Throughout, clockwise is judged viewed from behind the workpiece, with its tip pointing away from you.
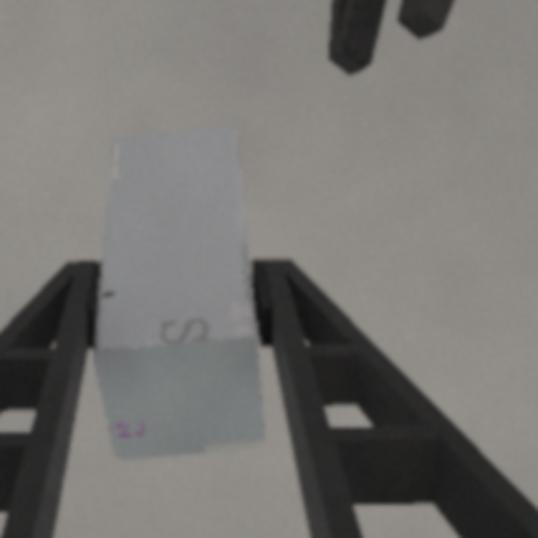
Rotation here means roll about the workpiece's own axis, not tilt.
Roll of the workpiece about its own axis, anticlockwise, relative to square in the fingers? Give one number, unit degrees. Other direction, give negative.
6
